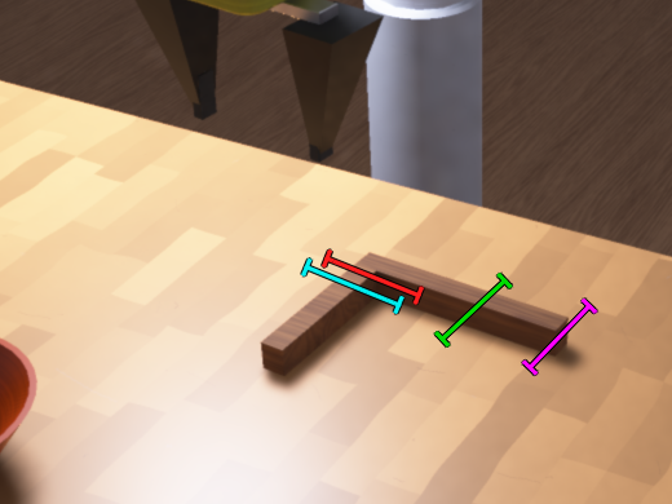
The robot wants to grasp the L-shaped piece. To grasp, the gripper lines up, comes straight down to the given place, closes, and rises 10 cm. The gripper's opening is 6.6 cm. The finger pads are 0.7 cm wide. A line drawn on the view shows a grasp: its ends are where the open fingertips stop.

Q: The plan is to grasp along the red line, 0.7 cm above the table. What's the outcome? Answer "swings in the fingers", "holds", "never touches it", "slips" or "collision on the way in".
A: collision on the way in
